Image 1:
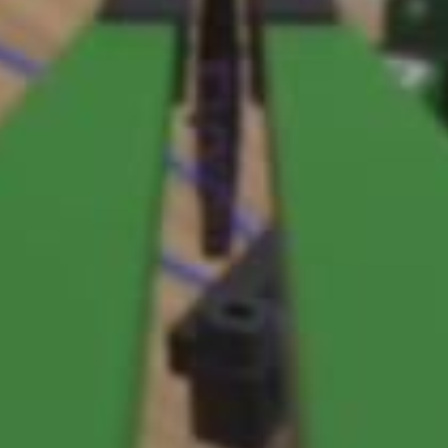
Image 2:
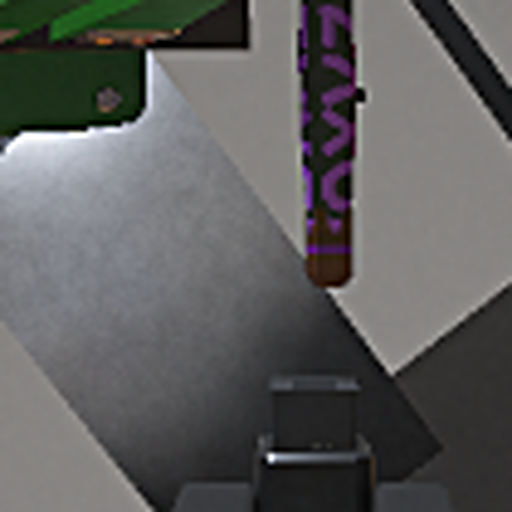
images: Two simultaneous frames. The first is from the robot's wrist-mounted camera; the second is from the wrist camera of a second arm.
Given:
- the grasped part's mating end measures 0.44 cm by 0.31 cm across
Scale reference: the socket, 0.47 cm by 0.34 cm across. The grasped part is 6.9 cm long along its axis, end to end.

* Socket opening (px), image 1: [237, 310]
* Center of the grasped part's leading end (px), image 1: [216, 256]
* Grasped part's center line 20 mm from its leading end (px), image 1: [217, 128]
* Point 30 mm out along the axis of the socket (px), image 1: [236, 126]
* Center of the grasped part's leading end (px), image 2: [330, 286]
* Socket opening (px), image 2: [313, 384]
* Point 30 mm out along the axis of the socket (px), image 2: [313, 106]
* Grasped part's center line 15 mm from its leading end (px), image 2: [328, 149]
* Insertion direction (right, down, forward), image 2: [0.00, 0.97, 0.24]
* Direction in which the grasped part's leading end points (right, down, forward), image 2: [0.01, 0.97, 0.25]
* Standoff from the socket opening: 10 mm
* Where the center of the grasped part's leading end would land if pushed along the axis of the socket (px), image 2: [329, 380]
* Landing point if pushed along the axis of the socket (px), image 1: [217, 316]
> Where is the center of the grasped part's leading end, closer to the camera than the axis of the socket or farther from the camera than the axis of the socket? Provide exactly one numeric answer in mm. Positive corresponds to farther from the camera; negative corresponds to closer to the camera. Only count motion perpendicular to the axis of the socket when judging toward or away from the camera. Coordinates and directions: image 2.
+3
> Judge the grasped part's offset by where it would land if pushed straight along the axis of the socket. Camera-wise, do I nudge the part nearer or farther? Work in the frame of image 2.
nearer
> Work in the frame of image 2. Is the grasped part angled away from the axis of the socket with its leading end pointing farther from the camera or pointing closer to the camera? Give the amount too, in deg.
1° farther
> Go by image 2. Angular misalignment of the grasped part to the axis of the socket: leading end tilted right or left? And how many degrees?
1° right
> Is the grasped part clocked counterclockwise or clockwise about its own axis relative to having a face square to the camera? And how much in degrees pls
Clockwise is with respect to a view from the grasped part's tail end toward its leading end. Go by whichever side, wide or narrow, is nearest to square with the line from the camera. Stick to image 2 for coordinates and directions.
Hard to tell from this view: probably between 11° counterclockwise and 68° counterclockwise. A closer look or another angle would help.
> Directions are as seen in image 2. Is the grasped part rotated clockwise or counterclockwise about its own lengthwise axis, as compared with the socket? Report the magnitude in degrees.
Unclear from this view: probably between 1° clockwise and 46° counterclockwise. I'd look again from closer, or from another side.
